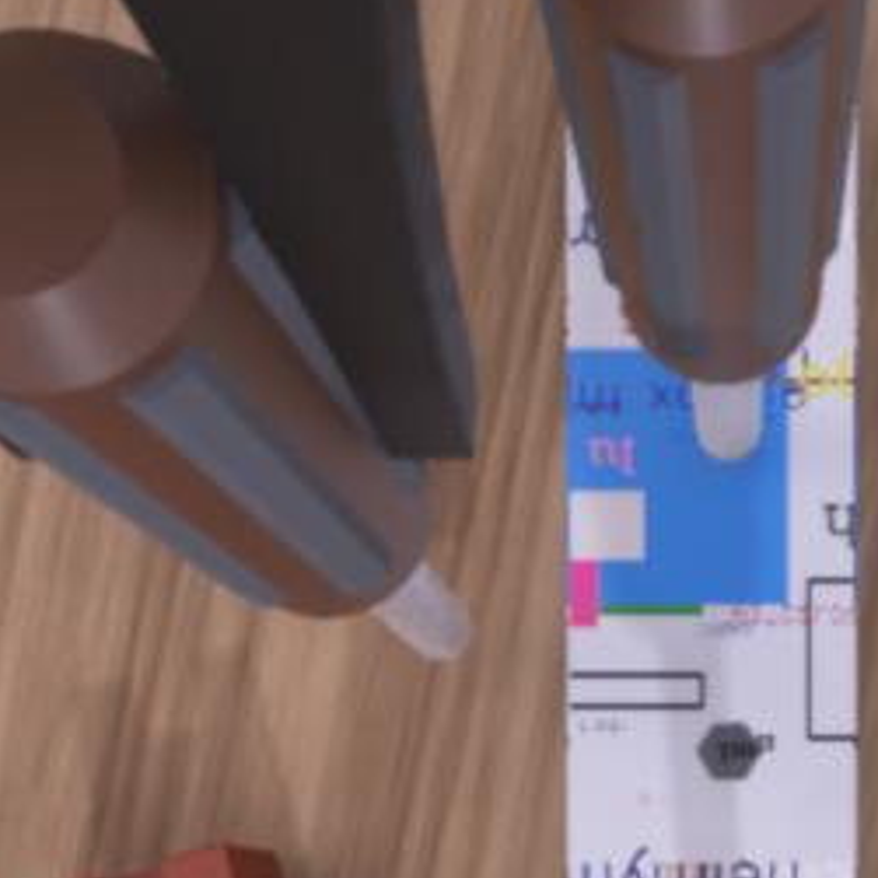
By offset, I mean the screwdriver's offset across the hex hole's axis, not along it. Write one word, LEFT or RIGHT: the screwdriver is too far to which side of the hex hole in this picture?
LEFT

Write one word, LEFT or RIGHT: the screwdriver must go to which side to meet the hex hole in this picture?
RIGHT

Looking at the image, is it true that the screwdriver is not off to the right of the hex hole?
Yes

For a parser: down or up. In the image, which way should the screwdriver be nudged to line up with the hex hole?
down
